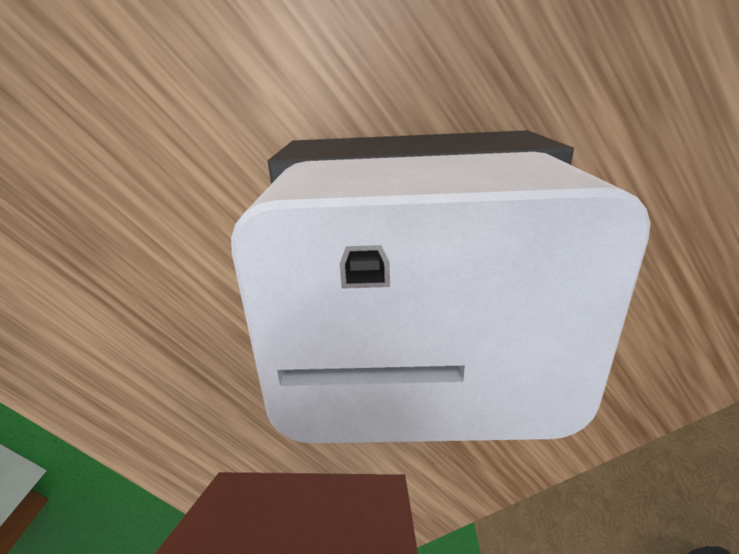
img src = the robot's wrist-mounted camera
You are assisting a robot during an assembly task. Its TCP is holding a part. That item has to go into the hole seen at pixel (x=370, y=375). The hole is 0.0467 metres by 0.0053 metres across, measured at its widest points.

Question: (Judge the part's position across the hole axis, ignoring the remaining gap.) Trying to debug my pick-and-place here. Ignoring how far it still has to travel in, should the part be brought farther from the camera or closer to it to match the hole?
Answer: Closer

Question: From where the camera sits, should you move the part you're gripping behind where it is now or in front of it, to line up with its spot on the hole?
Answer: In front

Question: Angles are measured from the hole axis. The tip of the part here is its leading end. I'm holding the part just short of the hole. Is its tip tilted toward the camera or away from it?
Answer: Away from the camera.

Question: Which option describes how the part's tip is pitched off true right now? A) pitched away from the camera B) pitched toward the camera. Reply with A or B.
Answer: A

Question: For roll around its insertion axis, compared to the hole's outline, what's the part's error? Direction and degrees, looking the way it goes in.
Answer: Clockwise 3°

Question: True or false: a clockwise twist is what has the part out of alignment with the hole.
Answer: True

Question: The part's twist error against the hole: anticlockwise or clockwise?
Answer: The twist error is clockwise.

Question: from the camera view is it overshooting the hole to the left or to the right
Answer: to the left

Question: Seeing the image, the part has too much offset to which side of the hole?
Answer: The left

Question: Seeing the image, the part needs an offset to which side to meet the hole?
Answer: The right
